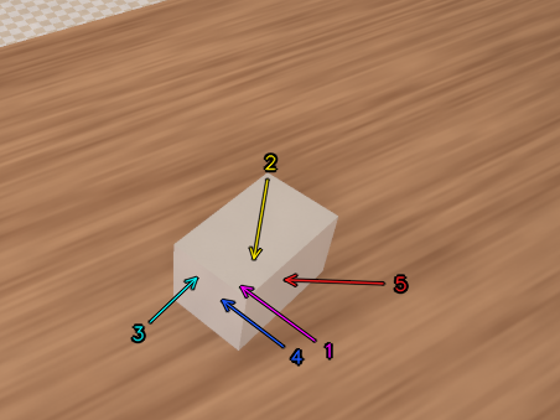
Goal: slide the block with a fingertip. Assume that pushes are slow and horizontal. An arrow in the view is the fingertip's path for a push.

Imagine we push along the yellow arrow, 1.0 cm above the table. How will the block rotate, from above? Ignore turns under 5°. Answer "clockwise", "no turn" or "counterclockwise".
no turn

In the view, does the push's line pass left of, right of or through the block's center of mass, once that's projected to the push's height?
Through it

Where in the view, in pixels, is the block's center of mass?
[253, 258]

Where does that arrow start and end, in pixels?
From [267, 179] to [253, 258]
